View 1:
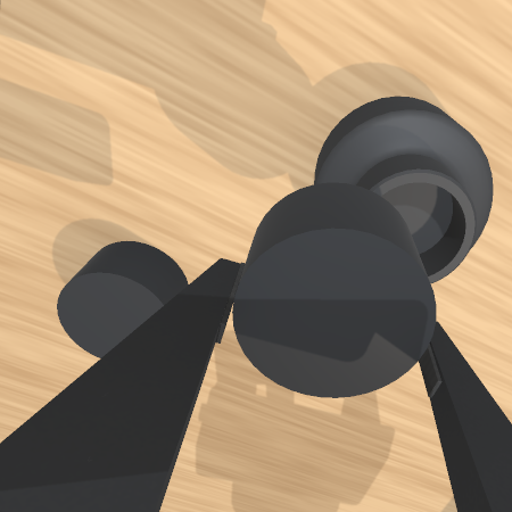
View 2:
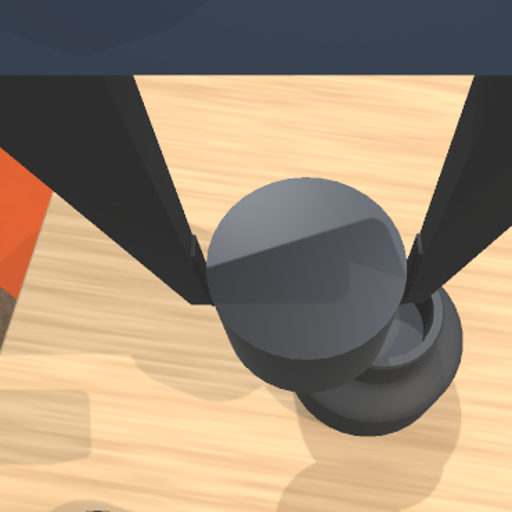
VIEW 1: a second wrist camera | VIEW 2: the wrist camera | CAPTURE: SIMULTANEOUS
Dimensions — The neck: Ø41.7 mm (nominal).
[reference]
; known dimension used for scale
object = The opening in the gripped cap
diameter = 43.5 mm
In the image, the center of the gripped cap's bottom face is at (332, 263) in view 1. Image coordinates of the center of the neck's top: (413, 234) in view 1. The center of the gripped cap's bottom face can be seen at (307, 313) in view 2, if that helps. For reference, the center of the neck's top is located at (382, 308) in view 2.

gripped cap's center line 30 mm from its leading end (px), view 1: (334, 321)
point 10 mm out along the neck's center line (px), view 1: (418, 247)
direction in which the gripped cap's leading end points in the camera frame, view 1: [-0.01, -0.57, 0.82]
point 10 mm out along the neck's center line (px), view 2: (386, 296)
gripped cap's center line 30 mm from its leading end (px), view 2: (306, 265)
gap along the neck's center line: 19.1 mm
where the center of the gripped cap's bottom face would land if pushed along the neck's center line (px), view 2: (307, 336)
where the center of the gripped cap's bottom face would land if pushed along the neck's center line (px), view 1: (332, 237)

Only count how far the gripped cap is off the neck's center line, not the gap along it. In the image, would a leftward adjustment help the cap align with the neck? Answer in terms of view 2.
No

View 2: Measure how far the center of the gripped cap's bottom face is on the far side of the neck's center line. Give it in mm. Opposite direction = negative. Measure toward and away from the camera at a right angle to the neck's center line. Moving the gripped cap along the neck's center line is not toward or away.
-13.8

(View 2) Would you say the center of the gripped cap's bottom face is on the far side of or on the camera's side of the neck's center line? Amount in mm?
camera's side, 13.8 mm
